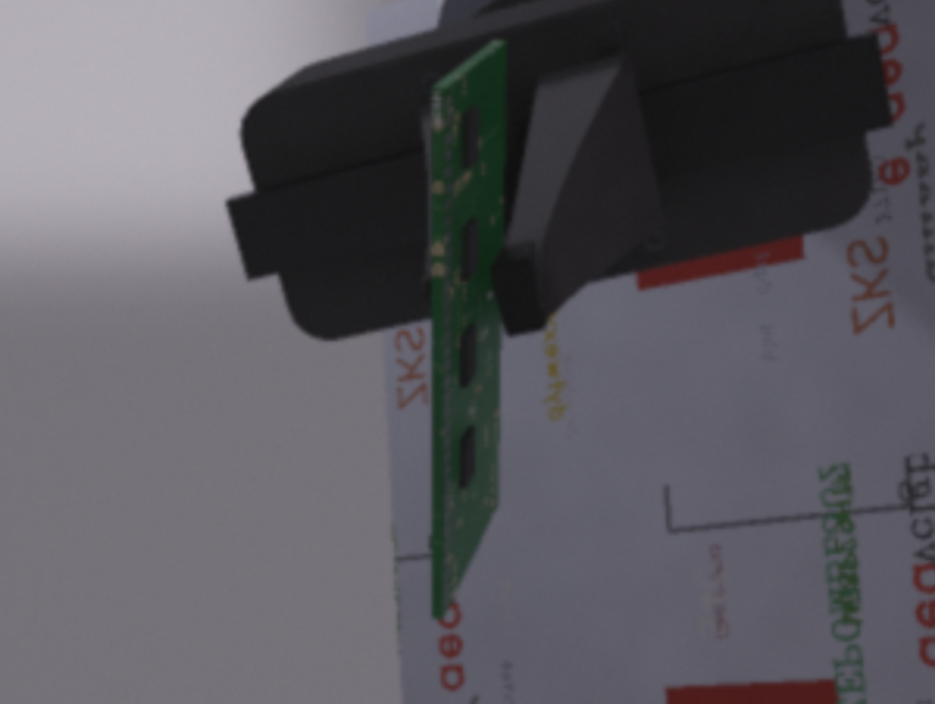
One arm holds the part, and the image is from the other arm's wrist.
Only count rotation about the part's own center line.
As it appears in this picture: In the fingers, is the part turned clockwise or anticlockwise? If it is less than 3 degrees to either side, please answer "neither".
clockwise
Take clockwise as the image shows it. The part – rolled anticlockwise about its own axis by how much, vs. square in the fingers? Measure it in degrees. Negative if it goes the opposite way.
-15
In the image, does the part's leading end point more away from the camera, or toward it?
toward
